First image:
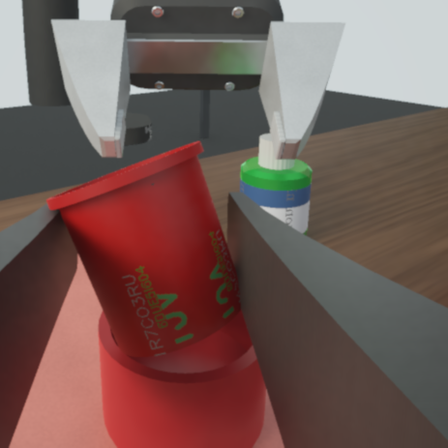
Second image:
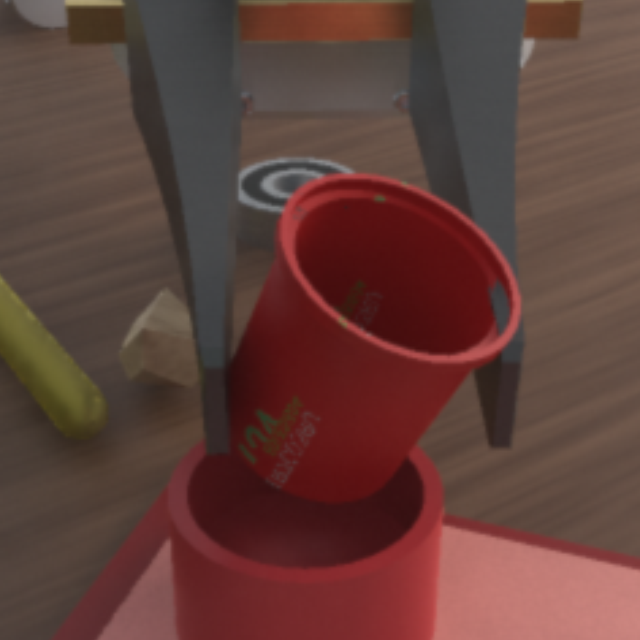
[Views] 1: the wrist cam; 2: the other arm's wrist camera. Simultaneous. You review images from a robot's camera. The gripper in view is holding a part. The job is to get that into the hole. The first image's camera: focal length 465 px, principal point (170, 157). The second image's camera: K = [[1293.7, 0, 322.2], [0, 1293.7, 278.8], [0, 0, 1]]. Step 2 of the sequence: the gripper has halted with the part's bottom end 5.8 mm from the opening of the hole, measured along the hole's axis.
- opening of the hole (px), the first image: (183, 319)
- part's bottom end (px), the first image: (181, 318)
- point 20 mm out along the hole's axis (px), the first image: (183, 237)
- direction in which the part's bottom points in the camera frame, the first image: [0.36, 0.93, 0.04]
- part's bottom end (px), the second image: (310, 421)
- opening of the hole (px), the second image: (305, 488)
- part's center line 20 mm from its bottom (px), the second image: (365, 326)
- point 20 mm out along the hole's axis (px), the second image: (306, 363)
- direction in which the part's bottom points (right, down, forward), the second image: [-0.36, 0.68, 0.64]
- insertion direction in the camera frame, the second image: [-0.01, 0.88, 0.48]
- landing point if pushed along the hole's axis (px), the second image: (310, 455)
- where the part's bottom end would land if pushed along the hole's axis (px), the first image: (181, 342)
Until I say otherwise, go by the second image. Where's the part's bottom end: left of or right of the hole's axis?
right
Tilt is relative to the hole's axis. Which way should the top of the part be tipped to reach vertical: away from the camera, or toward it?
away
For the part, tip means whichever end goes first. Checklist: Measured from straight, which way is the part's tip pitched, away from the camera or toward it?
The tip is pitched 14° away from the camera.
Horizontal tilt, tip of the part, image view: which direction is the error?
Left
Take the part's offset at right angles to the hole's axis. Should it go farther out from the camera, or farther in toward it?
Farther in toward the camera, 7.5 mm.
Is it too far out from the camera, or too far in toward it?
Too far out from the camera, 7.5 mm.
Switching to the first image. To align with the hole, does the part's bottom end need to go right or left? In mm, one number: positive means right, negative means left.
0.5
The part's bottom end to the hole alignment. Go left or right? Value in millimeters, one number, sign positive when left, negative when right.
-0.5
